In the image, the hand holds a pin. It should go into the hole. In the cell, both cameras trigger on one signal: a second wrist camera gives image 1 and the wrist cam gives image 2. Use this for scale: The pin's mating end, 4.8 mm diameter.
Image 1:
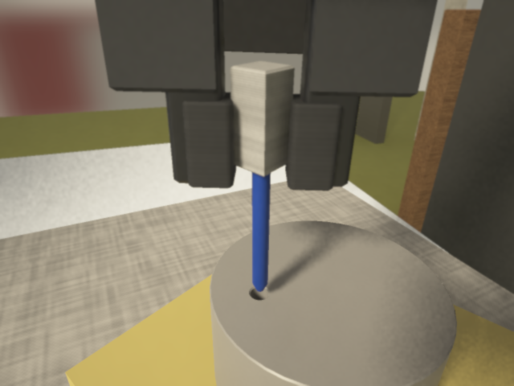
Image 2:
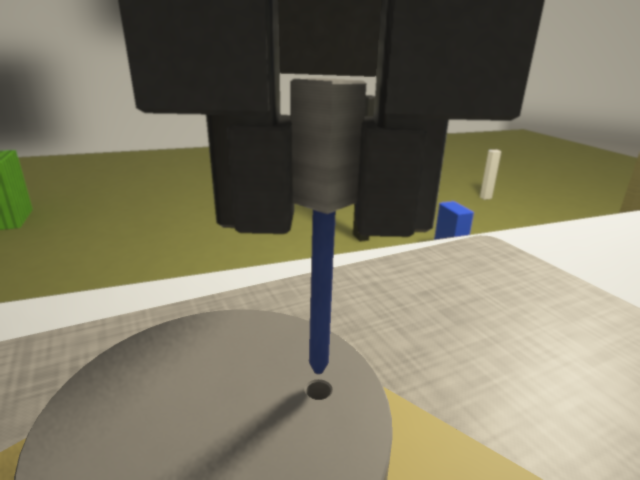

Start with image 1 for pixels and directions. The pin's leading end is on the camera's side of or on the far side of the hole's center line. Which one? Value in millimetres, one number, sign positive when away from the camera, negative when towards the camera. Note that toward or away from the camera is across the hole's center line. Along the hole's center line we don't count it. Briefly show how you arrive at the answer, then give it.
Image 1: leading end at (260, 288), hole at (259, 292)
Image 2: leading end at (318, 371), hole at (318, 389)
Let g be the gap along the axis, d the offset away from image 1's camera, and s the offset to the right in image 1
s ≈ 0.1 mm
In image 1 it looks 1.1 mm out along the axis: 0.73 g + 0.68 d = 1.1
In image 2 it looks 4.1 mm out along the axis: 0.72 g - 0.7 d = 4.1
Solving: g = 3.6 mm, d = -2.2 mm
Answer: -2.2
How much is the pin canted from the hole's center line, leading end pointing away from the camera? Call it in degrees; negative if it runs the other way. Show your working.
Leading end at (260, 288)
50 mm back along its center line: (261, 132)
If it were straight, that would be at (263, 129)
The difference has a component of 2.8 px towards the camera
At about 1.23 px/mm, that's 2.8 / 1.23 = 2.3 mm
Its back end leans asin(2.3 / 50) = 3° that way, so its leading end points away from the camera
Answer: 3
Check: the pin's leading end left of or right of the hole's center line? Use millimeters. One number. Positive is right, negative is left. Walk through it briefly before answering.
Leading end at (260, 288), hole at (259, 292)
Gap along the axis ≈ 3.5 mm
Pushed straight in, it lands at (259, 297)
Its miss has a component of 0.5 px right
Scale that way ≈ 3.19 px/mm
Offset = 0.5 / 3.19 = 0.2 mm
Answer: 0.2
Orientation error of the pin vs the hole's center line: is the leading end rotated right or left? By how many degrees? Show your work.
Leading end at (260, 288)
50 mm back along its center line: (261, 132)
If it were straight, that would be at (263, 129)
The difference has a component of 1.8 px left
At about 4.2 px/mm, that's 1.8 / 4.2 = 0.4 mm
Its back end leans asin(0.4 / 50) = 0° that way
Answer: 0°
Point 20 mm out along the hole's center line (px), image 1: (260, 240)
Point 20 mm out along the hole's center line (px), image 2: (320, 319)
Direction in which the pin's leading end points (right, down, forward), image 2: [-0.03, 0.92, 0.38]
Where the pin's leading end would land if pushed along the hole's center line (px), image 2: (318, 382)
